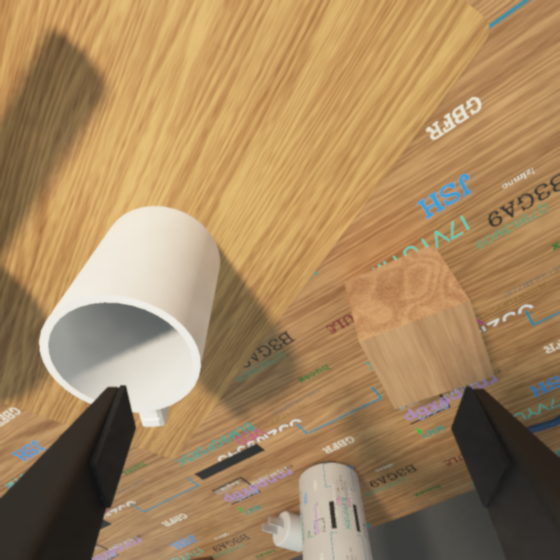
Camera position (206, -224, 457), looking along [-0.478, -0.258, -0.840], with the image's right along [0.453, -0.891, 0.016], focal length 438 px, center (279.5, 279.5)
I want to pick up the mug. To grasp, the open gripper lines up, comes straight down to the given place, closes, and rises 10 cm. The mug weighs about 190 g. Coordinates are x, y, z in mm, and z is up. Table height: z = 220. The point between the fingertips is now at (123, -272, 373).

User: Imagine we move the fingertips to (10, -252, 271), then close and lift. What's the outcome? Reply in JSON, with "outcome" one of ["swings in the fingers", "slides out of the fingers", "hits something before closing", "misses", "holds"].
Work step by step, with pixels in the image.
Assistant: Open fingertips: (88, 377) and (244, 377)
Their height above the table: 51 mm
Way in: clear.
The fingers overlap it by 27 mm from their tips.
Width at the pads: 13 mm
Once gripped, the pads press on it head-on.
Weight: about 190 g
Center of mass: (150, 304), 47 mm horizontally from the middle of where it's gripped
The pads can hold that.
Answer: {"outcome": "holds"}

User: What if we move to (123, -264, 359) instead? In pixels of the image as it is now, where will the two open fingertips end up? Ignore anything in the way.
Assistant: (116, 360) and (418, 362)

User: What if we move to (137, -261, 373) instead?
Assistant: (106, 357) and (457, 360)

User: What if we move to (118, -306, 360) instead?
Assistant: (238, 414) and (512, 415)

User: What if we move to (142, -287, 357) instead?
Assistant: (213, 339) and (517, 342)

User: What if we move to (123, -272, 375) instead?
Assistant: (130, 410) and (459, 411)

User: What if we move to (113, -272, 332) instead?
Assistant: (153, 335) and (400, 337)

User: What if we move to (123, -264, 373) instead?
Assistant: (102, 397) and (434, 398)
